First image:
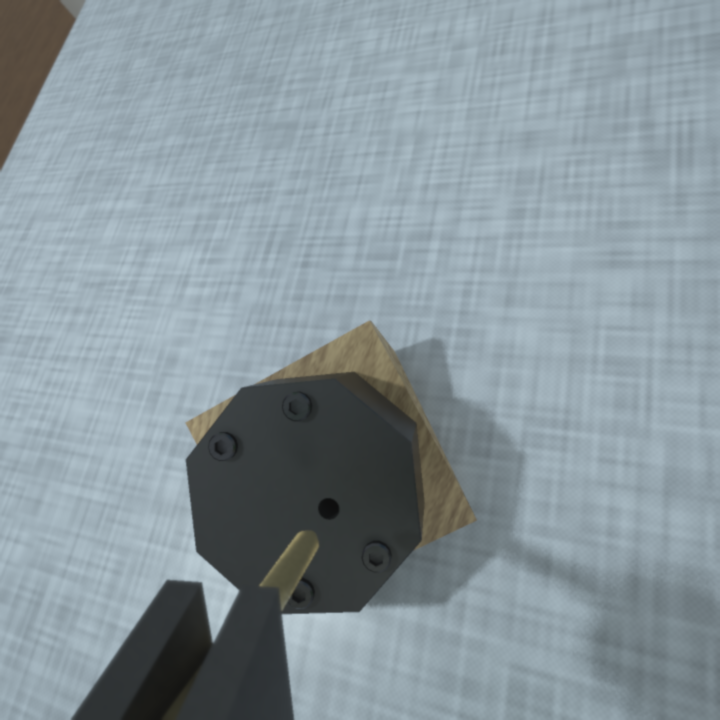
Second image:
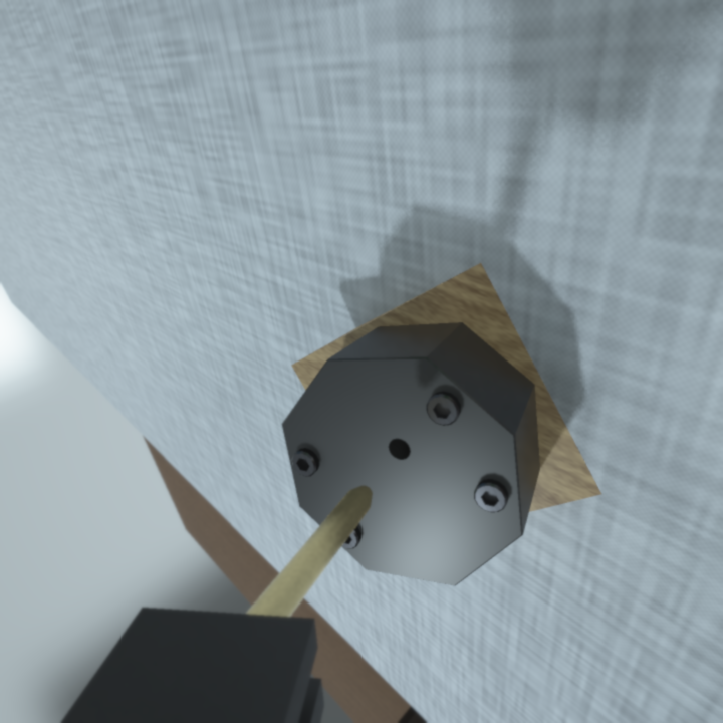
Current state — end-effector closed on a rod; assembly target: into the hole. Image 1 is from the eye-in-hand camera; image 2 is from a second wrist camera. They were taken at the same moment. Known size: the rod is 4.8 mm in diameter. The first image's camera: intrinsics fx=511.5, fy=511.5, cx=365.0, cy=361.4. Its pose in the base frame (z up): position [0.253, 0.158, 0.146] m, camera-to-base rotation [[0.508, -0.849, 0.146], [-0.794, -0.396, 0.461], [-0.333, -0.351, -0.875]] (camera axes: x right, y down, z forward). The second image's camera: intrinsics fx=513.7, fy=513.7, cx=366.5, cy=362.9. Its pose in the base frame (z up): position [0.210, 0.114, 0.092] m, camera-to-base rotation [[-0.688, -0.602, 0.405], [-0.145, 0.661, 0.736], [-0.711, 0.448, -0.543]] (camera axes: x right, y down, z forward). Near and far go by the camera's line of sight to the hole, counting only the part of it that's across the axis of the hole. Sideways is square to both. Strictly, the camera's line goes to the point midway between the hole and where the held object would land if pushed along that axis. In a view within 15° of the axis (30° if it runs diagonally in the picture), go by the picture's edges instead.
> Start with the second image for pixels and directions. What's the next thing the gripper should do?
It's lined up and straight, so push it straight in.
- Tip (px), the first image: [310, 537]
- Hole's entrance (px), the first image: [328, 508]
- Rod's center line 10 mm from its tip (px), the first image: [295, 559]
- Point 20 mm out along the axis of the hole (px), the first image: [306, 543]
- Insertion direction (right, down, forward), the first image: [0.14, -0.04, 0.99]
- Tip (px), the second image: [365, 492]
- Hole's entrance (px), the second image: [399, 449]
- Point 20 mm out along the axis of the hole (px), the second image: [358, 500]
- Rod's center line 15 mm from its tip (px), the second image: [325, 542]
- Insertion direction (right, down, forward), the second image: [0.41, -0.31, 0.85]
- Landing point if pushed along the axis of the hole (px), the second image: [399, 449]
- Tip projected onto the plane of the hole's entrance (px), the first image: [328, 508]
